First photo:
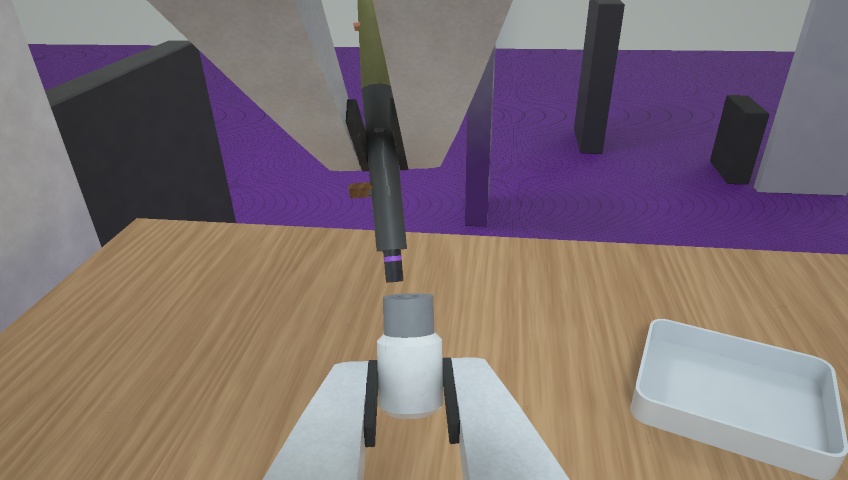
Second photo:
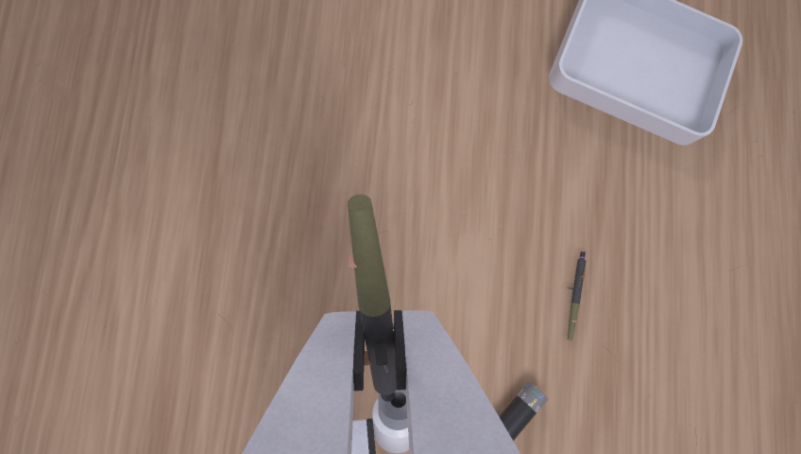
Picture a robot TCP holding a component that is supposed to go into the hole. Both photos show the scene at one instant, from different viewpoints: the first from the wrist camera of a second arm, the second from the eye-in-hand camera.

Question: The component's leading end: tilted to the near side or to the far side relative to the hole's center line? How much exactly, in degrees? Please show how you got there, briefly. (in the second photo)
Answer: Leading end at (388, 395)
50 mm back along its center line: (370, 275)
If it were straight, that would be at (390, 288)
The difference has a component of 13.1 px to the far side
At about 4.56 px/mm, that's 13.1 / 4.56 = 2.9 mm
Its rear end leans asin(2.9 / 50) = 3° that way, so its leading end points to the near side
Answer: Near side, 3°
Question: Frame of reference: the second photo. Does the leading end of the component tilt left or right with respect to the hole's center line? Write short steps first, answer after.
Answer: Leading end at (388, 395)
50 mm back along its center line: (370, 275)
If it were straight, that would be at (390, 288)
The difference has a component of 20.7 px left
At about 5.41 px/mm, that's 20.7 / 5.41 = 3.8 mm
Its rear end leans asin(3.8 / 50) = 4° that way, so its leading end points right
Answer: Right
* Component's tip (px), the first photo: (394, 281)
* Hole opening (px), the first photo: (408, 296)
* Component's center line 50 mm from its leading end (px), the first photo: (372, 47)
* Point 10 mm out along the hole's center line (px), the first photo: (406, 248)
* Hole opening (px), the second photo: (398, 399)
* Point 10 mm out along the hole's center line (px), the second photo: (399, 384)
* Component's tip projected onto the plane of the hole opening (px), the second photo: (387, 399)
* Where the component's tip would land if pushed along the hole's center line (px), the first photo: (395, 296)
